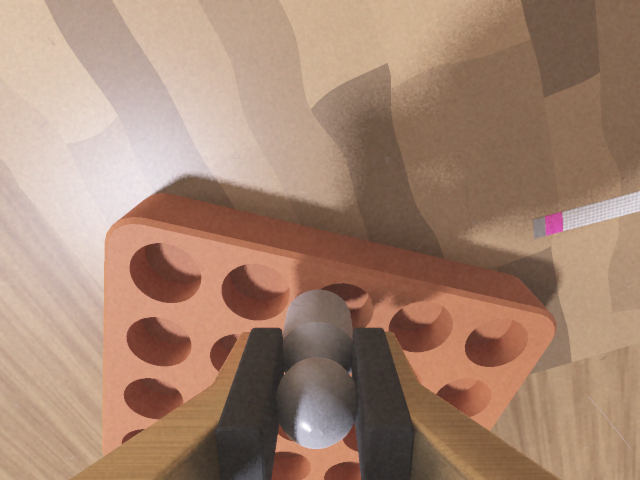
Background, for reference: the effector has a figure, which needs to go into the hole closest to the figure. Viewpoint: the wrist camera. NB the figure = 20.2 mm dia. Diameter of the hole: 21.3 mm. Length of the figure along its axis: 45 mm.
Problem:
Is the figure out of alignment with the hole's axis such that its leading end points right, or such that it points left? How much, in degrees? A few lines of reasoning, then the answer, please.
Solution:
Leading end at (318,318)
30 mm back along its center line: (317,382)
If it were straight, that would be at (318,398)
The difference has a component of 0.1 px right
At about 4.23 px/mm, that's 0.1 / 4.23 = 0.0 mm
Its back end leans asin(0.0 / 30) = 0° that way
Answer: 0 degrees
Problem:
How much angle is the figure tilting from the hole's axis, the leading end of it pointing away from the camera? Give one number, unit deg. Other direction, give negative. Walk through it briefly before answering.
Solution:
If it were straight, the figure would be seen about 38° from end-on
It's seen about 29° from end-on
Its back end leans 38 - 29 = 9° towards the camera, so its leading end points away from the camera
Answer: 9
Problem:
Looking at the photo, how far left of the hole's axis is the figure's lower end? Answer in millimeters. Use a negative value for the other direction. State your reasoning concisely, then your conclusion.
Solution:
Leading end at (318,318), hole at (340,311)
Gap along the axis ≈ 3.7 mm
Pushed straight in, it lands at (318,311)
Its miss has a component of 22.1 px left
Scale that way ≈ 3.11 px/mm
Offset = 22.1 / 3.11 = 7.1 mm
Answer: 7.1
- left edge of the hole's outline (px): (307,312)
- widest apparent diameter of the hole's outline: 66 px
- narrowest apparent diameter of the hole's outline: 53 px
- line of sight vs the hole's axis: 38 degrees
